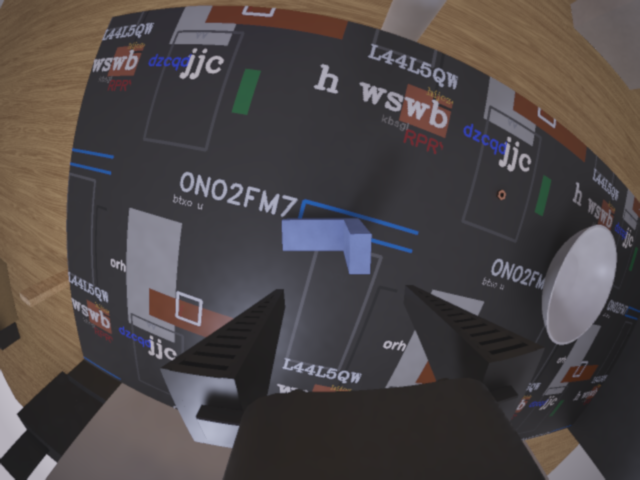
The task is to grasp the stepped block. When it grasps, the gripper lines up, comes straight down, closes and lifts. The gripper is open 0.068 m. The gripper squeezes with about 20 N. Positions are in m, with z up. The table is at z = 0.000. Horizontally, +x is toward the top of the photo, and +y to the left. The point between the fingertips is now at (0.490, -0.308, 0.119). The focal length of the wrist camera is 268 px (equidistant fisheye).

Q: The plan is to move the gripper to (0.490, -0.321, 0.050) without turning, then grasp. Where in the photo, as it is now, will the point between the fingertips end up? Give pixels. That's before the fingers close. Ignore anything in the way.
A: (355, 260)

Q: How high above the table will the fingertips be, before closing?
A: 0.050 m

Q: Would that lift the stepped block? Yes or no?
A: Yes
